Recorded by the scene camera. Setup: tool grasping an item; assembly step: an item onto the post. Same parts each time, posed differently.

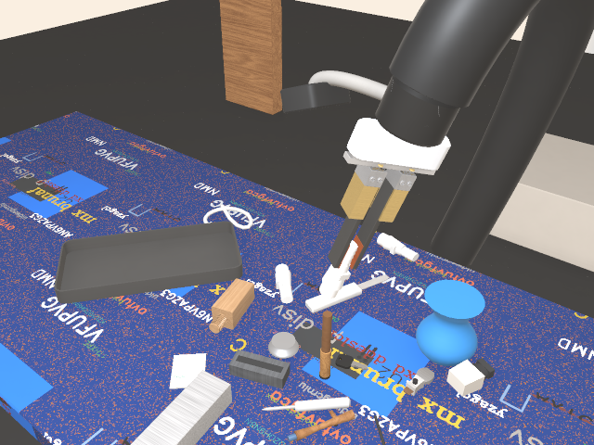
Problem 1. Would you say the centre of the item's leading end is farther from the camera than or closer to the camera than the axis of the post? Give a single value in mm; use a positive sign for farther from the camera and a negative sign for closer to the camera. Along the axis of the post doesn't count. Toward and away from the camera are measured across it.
1.6
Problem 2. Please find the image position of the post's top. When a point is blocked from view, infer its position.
(327, 314)

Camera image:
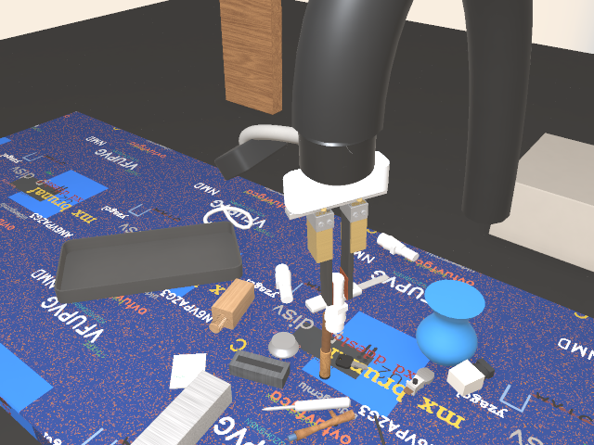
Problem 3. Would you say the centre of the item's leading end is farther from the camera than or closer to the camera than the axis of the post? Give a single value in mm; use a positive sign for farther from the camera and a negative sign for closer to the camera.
-20.3
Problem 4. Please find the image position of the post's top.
(327, 314)

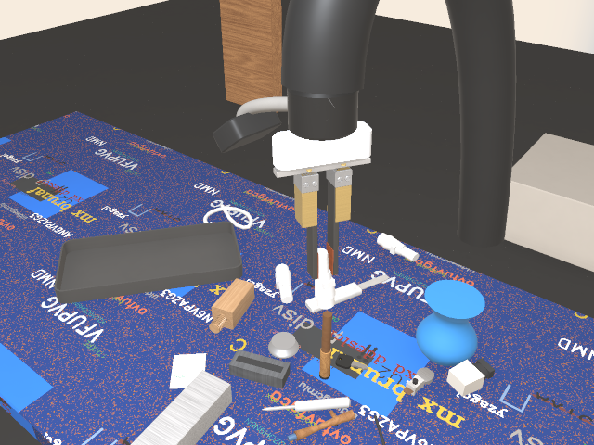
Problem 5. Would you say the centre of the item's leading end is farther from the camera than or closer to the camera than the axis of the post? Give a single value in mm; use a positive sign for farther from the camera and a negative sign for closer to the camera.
4.0
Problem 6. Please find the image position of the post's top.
(327, 314)

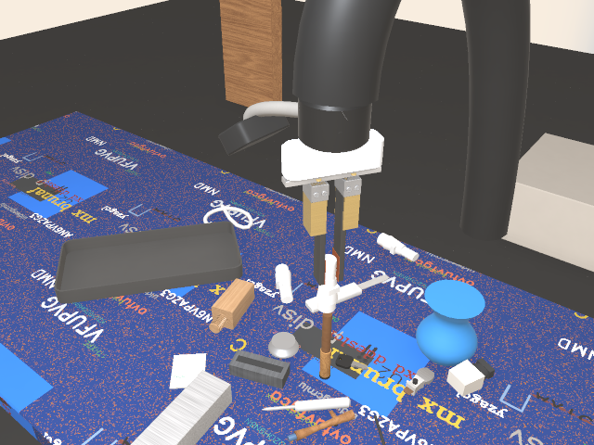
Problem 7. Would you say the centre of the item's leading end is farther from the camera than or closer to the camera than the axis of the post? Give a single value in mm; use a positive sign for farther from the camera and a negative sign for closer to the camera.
-0.1
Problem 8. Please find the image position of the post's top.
(327, 314)
